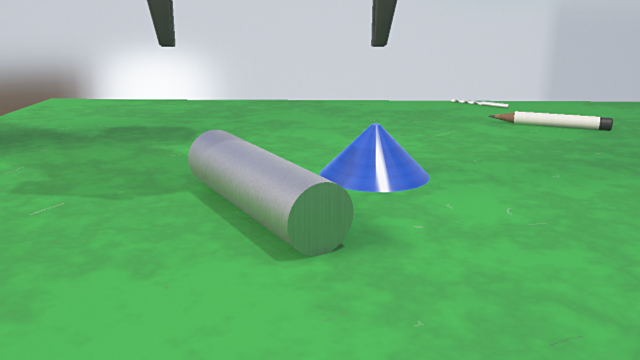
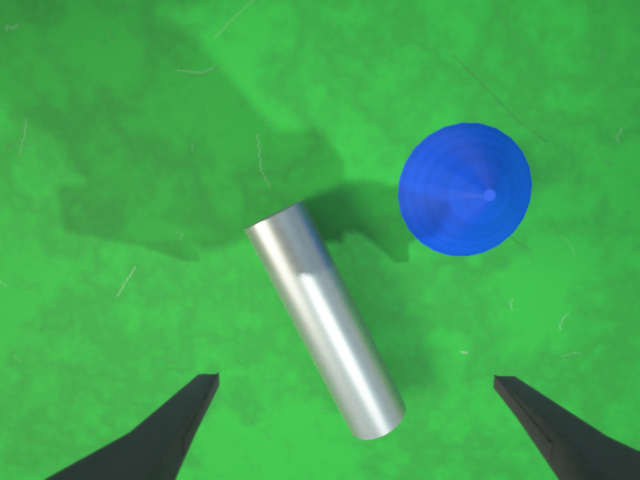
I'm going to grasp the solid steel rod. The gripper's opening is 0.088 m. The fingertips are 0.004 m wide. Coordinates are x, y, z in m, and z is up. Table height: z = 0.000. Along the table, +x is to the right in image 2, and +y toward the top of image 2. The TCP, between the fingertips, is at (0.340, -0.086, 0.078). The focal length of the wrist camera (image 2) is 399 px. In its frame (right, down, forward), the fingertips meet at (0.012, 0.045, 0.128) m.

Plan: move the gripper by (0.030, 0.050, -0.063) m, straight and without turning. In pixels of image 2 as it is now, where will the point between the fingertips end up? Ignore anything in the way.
(413, 206)

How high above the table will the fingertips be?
0.014 m

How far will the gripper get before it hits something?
About 0.065 m
